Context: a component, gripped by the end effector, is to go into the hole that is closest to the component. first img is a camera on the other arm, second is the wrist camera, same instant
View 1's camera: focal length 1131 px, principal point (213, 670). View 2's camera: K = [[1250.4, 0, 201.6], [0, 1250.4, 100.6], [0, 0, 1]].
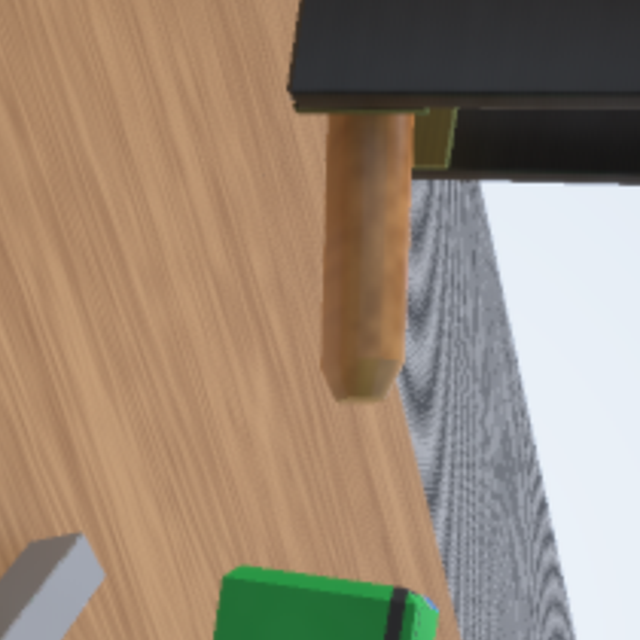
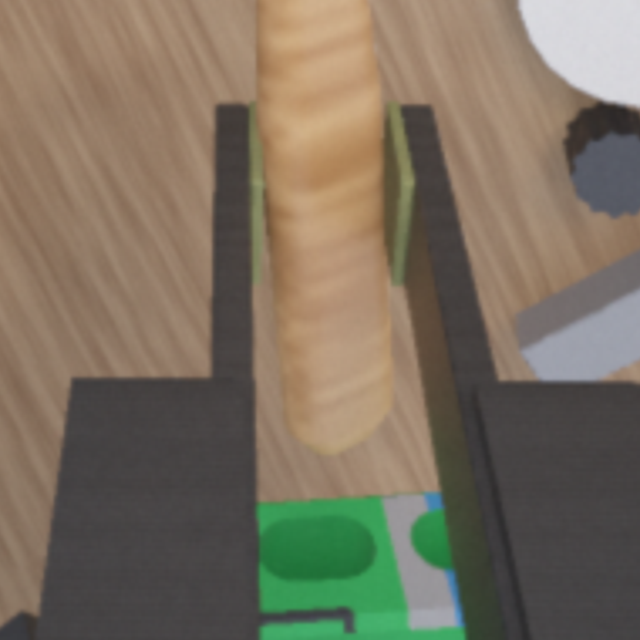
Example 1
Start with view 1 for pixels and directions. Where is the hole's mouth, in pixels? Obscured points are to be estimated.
(330, 580)
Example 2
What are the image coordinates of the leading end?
(360, 400)
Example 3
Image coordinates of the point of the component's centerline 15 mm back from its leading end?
(364, 268)
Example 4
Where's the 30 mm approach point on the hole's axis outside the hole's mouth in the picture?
(369, 323)
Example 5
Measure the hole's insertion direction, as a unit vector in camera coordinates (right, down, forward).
[-0.14, 0.99, 0.07]
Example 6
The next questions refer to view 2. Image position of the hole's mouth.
(316, 547)
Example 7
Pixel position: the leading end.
(340, 434)
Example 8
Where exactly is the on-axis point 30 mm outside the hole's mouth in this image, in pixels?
(330, 385)
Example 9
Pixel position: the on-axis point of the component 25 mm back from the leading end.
(329, 265)
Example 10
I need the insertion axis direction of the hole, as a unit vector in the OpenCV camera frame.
[0.00, 0.83, 0.55]
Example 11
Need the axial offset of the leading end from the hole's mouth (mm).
21
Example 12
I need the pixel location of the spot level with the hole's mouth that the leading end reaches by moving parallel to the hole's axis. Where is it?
(329, 547)
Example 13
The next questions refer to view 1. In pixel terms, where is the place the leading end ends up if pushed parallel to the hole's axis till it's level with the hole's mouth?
(333, 580)
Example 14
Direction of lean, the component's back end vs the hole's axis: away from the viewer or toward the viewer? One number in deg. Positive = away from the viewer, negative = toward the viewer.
-5
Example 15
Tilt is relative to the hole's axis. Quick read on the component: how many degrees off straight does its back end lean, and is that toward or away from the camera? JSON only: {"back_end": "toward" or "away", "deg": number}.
{"back_end": "toward", "deg": 5}
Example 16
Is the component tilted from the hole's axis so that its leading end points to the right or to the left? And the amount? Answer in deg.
7 degrees right
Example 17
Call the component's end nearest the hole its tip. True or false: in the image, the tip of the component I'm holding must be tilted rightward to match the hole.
False
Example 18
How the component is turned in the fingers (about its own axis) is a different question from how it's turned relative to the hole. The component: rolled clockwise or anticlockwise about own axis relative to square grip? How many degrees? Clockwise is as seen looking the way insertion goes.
29 degrees anticlockwise
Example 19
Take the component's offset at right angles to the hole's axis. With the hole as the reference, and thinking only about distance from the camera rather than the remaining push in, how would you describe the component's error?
Further from the camera than the target
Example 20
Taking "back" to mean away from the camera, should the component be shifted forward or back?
forward
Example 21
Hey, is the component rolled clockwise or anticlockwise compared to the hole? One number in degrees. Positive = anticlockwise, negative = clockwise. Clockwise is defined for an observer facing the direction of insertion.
24
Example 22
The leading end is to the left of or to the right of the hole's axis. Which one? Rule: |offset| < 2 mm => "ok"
ok
